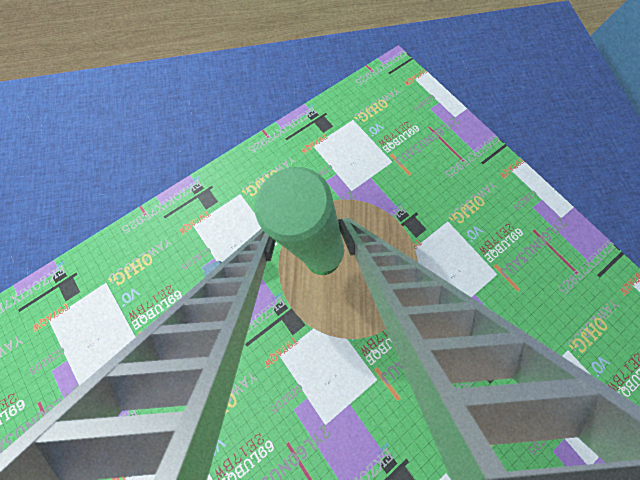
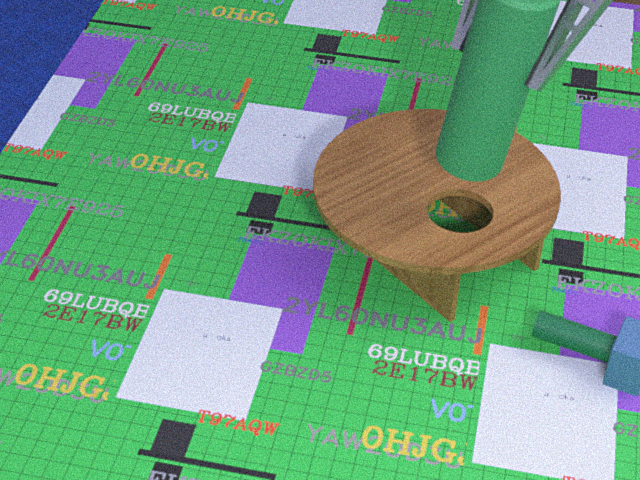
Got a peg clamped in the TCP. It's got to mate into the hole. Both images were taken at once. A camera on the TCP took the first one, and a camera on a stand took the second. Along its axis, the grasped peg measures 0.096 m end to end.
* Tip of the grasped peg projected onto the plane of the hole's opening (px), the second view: (462, 209)
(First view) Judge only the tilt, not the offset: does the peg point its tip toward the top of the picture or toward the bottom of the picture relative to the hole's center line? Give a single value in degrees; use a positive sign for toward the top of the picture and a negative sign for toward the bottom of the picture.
1
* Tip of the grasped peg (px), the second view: (468, 159)
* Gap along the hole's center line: 29.0 mm
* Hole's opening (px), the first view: (322, 256)
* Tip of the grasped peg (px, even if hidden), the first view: (323, 251)
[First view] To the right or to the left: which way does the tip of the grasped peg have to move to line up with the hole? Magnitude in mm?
0.1 mm right
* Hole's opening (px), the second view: (460, 210)
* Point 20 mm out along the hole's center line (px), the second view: (464, 176)
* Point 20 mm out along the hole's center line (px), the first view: (323, 252)
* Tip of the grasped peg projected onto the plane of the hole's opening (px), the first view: (322, 258)
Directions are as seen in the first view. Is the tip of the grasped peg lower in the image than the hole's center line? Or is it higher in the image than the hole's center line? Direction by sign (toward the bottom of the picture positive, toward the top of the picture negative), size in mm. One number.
1.2
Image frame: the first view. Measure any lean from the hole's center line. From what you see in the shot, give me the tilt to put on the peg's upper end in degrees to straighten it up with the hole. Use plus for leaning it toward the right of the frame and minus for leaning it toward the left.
9°
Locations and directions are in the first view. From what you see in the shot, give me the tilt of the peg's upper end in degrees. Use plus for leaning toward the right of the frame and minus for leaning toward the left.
-9°
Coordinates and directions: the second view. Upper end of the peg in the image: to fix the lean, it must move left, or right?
left
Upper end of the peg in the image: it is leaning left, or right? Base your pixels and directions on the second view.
right
